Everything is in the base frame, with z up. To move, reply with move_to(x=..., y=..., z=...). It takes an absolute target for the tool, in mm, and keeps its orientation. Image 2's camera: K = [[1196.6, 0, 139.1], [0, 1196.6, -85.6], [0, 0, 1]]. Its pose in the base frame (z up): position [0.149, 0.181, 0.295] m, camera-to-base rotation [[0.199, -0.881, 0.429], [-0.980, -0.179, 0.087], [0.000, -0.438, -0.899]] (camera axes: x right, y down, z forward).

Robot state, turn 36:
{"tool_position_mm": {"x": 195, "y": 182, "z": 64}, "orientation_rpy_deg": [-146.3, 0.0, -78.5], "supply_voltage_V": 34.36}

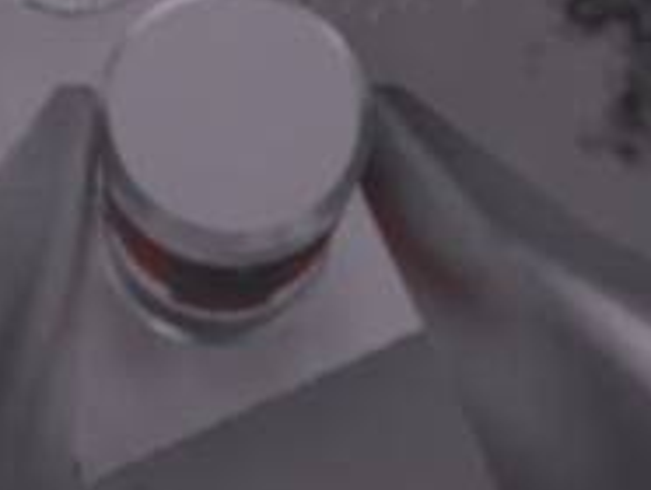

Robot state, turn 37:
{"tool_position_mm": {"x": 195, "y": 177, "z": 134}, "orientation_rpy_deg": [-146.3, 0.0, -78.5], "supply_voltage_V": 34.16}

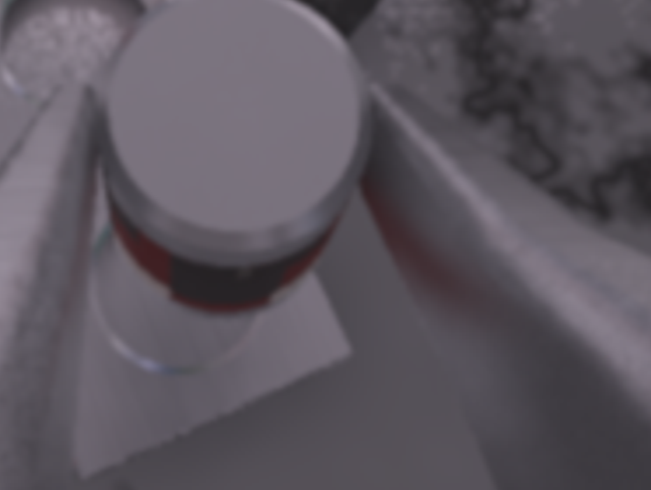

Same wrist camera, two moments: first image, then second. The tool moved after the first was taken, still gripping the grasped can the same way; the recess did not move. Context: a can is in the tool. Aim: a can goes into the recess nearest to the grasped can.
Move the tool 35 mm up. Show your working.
Now at {"x": 195, "y": 177, "z": 134}
Move by {"x": 0, "y": 0, "z": 35}
x: 195 + 0 = 195
y: 177 + 0 = 177
z: 134 + 35 = 169
Answer: move_to(x=195, y=177, z=169)
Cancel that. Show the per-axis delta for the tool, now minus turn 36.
{"x": 0, "y": -5, "z": 70}
